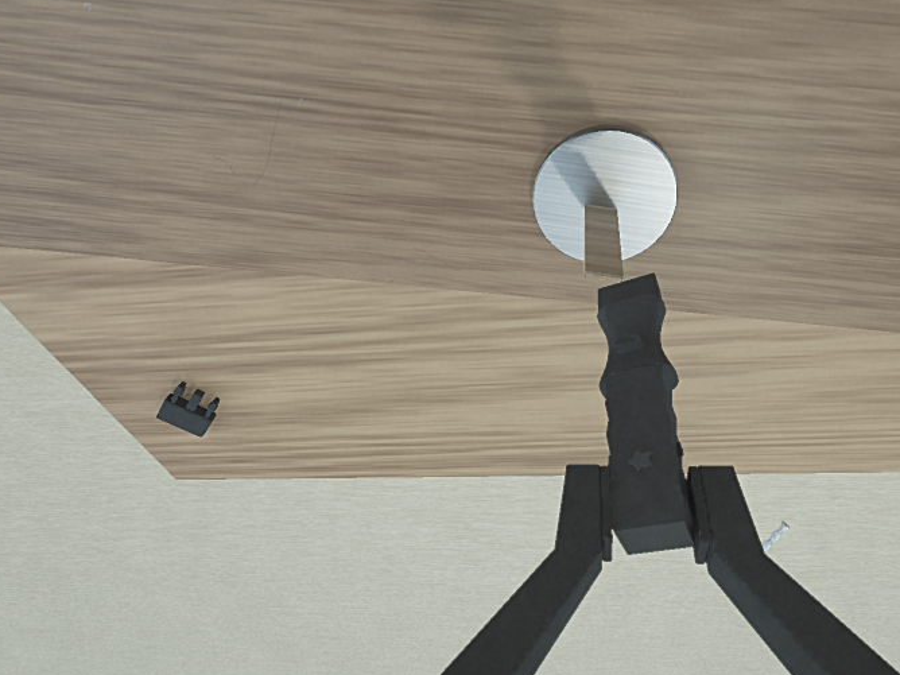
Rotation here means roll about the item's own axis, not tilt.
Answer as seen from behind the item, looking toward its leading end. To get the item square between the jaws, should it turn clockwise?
yes
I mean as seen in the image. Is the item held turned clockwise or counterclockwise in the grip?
counterclockwise
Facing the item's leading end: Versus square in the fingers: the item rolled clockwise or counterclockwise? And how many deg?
clockwise, 18°
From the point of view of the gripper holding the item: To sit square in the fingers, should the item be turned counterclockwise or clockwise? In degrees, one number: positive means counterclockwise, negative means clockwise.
-18
